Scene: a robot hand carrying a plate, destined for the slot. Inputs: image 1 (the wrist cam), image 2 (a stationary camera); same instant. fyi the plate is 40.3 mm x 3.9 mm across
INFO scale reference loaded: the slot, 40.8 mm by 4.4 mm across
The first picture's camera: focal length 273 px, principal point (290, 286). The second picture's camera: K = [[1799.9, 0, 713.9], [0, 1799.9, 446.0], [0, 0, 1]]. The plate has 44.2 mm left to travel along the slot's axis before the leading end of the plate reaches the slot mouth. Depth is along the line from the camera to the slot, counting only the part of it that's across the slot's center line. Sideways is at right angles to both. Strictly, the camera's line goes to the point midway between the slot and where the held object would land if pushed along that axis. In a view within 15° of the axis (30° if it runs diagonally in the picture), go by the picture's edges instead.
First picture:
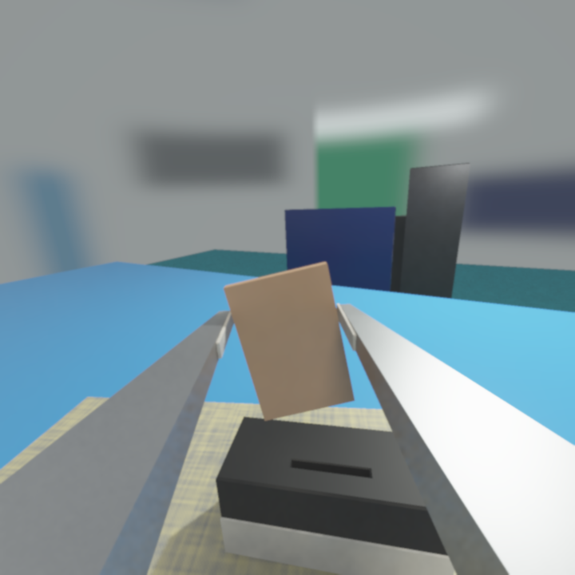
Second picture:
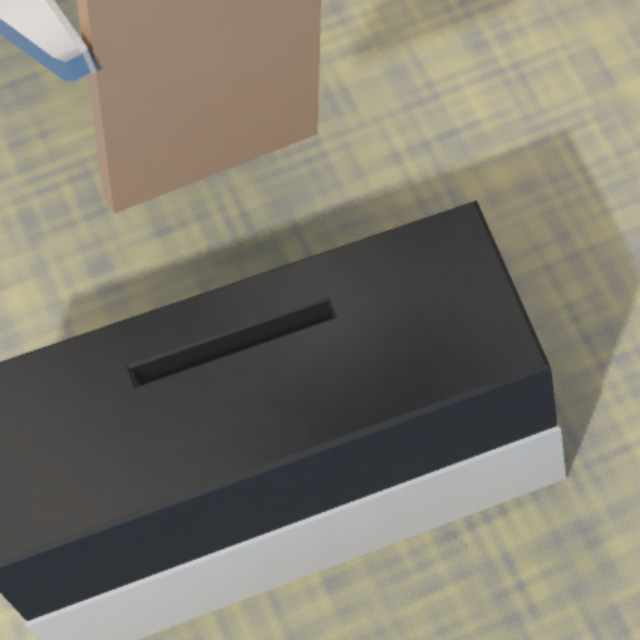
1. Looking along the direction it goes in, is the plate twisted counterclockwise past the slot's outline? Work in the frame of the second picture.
Yes.
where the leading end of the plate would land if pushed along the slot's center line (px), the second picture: (261, 289)
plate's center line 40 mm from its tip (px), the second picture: (205, 11)
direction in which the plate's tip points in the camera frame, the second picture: [-0.20, 0.50, 0.84]
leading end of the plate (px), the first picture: (309, 408)
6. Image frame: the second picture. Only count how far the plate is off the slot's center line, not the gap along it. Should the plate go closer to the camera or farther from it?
Closer
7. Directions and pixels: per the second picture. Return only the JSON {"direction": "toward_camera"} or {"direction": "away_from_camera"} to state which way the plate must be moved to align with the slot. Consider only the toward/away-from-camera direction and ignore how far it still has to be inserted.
{"direction": "toward_camera"}
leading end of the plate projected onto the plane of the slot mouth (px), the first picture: (310, 483)
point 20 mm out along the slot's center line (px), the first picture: (329, 437)
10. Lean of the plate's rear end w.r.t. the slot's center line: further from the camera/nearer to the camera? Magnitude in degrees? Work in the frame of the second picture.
further, 0.3 deg
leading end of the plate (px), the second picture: (213, 166)
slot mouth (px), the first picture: (329, 467)
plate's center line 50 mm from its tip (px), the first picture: (282, 304)
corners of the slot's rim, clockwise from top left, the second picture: (129, 366), (327, 299), (333, 316), (135, 385)
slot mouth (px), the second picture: (232, 341)
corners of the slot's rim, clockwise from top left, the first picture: (291, 459), (370, 469), (371, 477), (290, 466)
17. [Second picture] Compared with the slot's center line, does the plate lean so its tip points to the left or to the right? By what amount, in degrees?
left, 11.1 deg
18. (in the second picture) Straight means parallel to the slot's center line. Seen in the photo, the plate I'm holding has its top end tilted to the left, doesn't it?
No
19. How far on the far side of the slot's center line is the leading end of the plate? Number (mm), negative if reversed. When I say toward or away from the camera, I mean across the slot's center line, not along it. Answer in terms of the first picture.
-8.6
